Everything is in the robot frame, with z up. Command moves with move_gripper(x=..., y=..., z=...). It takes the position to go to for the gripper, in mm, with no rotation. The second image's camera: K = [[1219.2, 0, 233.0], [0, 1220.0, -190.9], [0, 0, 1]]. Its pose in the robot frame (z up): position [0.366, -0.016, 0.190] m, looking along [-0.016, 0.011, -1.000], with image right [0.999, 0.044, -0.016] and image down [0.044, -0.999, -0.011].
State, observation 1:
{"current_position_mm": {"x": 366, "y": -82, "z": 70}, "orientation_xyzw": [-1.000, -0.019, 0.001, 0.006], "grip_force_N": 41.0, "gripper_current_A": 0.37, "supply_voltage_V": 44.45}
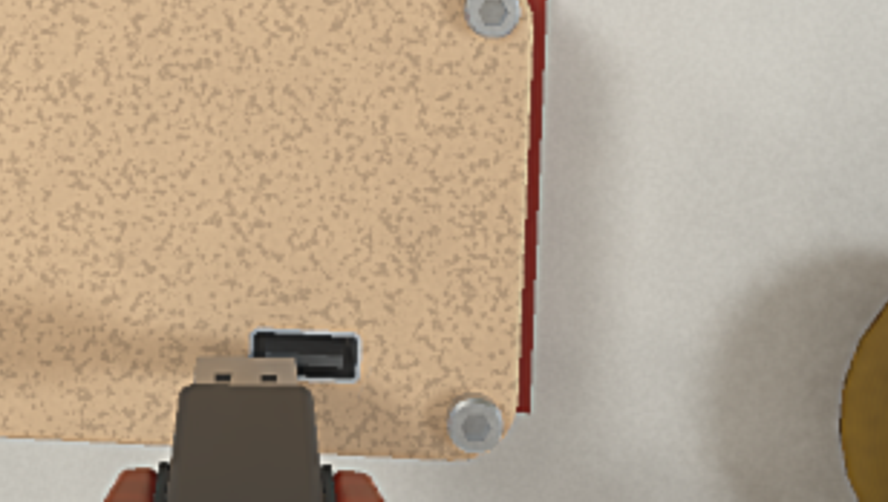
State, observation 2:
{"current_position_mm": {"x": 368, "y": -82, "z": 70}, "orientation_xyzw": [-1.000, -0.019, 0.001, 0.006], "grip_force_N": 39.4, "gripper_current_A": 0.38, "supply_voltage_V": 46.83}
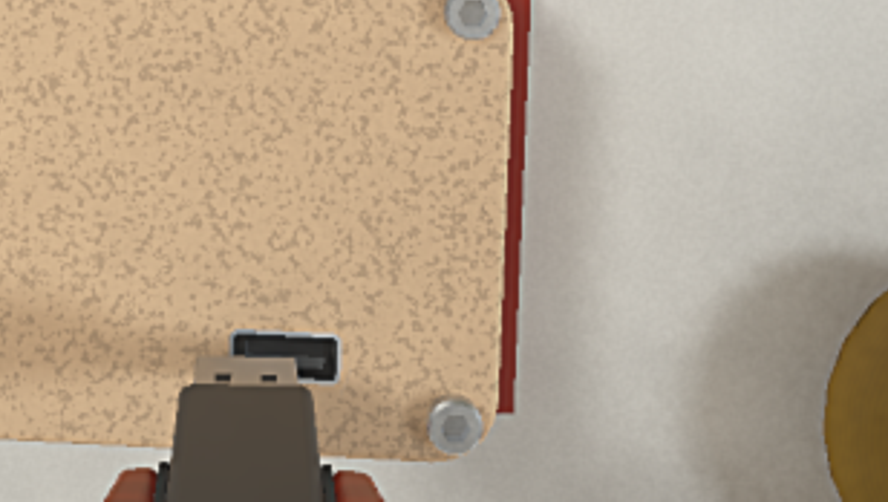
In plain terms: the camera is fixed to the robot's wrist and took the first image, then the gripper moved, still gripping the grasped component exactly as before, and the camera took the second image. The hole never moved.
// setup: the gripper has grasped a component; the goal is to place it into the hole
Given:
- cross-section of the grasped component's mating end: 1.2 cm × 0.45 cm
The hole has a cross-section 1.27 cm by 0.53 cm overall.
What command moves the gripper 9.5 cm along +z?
move_gripper(x=368, y=-82, z=165)
